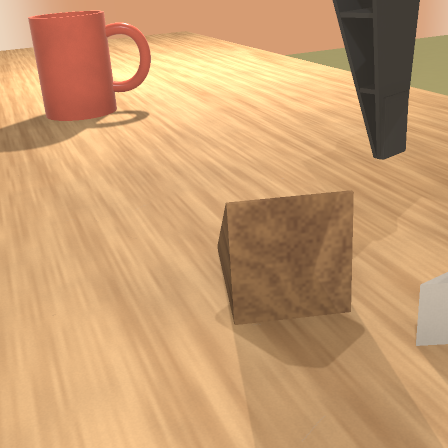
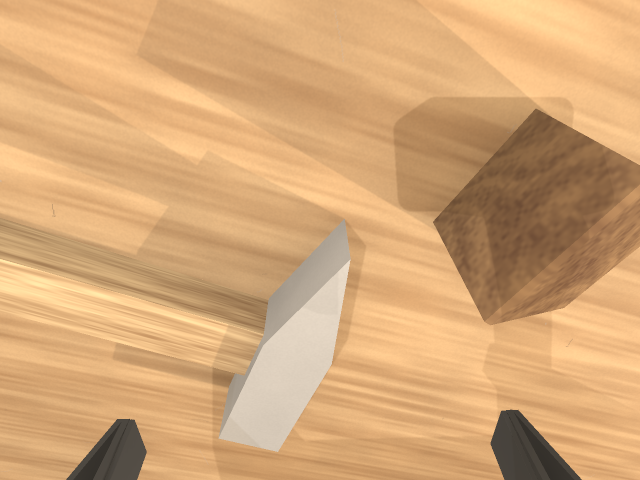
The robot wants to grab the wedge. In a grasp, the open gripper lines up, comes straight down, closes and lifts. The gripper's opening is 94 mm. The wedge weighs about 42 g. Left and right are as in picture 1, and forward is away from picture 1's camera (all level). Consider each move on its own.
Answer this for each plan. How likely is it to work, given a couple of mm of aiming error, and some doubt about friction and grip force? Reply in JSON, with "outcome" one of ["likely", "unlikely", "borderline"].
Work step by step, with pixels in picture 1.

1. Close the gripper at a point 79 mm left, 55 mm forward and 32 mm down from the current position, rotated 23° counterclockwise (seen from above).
Open fingertips: [173, 208] and [375, 235]
Their height above the table: 17 mm
Way in: clear.
The fingers overlap it by 10 mm from their tips.
They meet a corner or a slope.
That's too steep for friction to hold.
Answer: {"outcome": "unlikely"}

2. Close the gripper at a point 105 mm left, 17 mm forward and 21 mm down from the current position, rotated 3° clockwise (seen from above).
Open fingertips: [138, 204] and [289, 282]
Their height above the table: 28 mm
Way in: clear.
The fingers overlap it by 19 mm from their tips.
They only catch its edge, so the first finger pushes it aside.
Answer: {"outcome": "unlikely"}
